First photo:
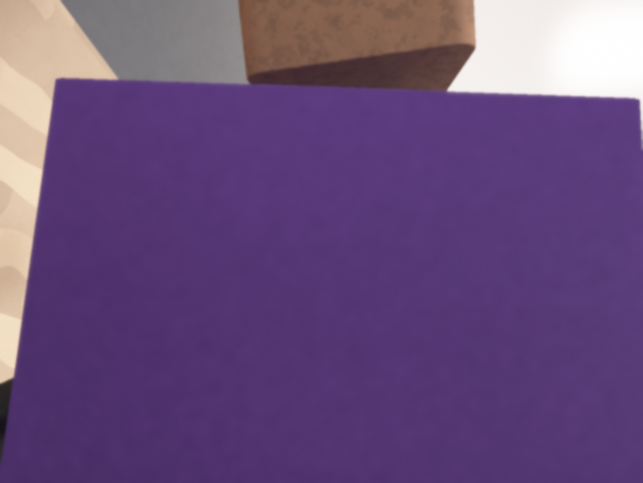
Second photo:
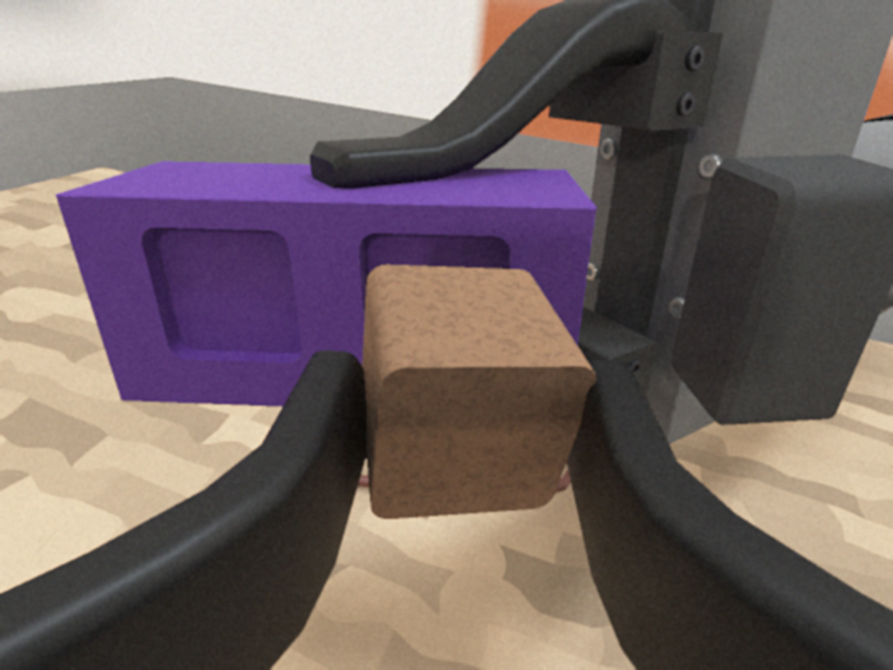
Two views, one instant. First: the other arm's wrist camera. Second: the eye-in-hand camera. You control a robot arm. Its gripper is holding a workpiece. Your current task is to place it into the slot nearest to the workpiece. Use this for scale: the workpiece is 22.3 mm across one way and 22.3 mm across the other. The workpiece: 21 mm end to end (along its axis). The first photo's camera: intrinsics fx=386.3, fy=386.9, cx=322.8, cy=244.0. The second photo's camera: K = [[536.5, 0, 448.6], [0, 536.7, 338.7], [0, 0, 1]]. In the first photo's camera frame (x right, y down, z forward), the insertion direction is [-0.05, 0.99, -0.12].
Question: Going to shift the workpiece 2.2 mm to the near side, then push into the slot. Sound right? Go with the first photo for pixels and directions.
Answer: Not yet. That move goes the wrong way. Tilt the workpiece's back end 7 deg right and 14 deg to the far side, pivoting on its leading end. Turn it 7 deg counterclockwise, as seen from its back end. Move the workpiece 2.2 mm to the far side. Then guide it straight in.
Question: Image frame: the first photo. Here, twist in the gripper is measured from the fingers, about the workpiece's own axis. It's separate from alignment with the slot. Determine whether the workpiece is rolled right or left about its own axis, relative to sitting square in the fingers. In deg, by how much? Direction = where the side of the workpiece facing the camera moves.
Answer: left, 8 deg
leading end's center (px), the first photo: [360, 90]
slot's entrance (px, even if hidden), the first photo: [356, 186]
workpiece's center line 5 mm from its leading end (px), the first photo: [356, 47]
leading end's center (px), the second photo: [444, 338]
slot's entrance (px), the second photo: [434, 305]
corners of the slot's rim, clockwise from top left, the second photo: [357, 232], [512, 236], [503, 370], [366, 365]
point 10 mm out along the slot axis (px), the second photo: [429, 333]
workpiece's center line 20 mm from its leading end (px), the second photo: [476, 442]
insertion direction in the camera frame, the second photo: [0.05, -0.46, 0.89]
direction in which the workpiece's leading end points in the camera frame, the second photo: [-0.18, -0.57, 0.80]
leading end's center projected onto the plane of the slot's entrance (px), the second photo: [448, 306]
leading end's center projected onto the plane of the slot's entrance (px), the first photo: [356, 181]
